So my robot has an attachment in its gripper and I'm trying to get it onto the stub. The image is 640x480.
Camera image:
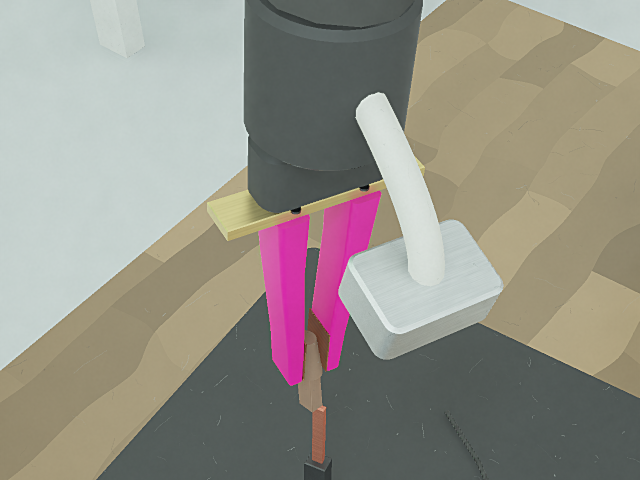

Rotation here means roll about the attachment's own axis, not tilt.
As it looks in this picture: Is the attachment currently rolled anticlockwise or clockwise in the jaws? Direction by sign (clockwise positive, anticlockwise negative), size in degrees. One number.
-14
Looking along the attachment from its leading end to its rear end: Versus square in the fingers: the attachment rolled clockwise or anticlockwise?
clockwise
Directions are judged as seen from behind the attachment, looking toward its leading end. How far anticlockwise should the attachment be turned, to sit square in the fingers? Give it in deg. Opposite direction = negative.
-14
